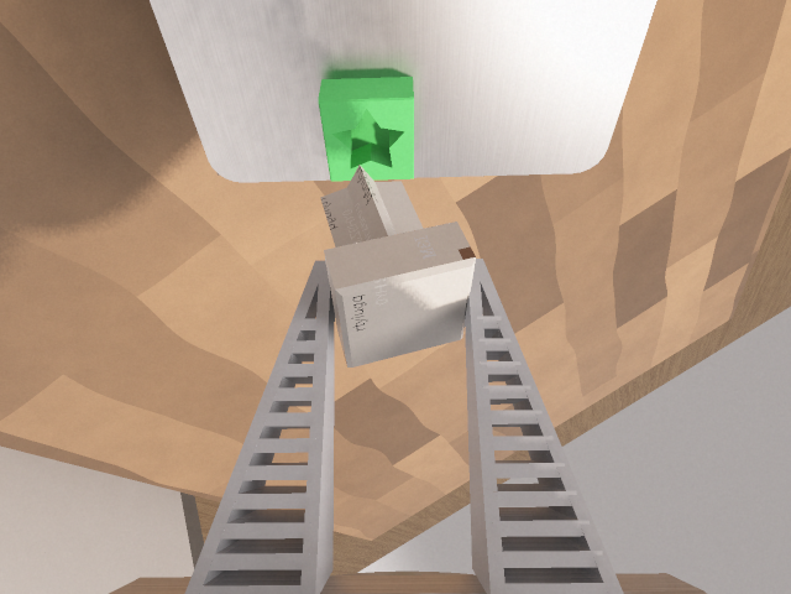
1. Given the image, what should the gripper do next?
Tilt the gripped peg's rear end 16.1° to the left, pivoting on its leading end. Shift the gripped peg 1.0 mm to the right and 3.8 mm further from the camera. Then slide it straight in.
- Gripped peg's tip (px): [362, 199]
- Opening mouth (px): [369, 143]
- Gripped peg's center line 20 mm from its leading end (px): [385, 261]
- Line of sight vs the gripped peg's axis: 42.1°
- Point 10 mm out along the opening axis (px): [368, 165]
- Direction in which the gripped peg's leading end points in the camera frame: [-0.28, -0.75, 0.60]
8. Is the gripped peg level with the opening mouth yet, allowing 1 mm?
No
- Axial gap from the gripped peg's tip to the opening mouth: 28.2 mm
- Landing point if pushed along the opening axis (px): [366, 130]
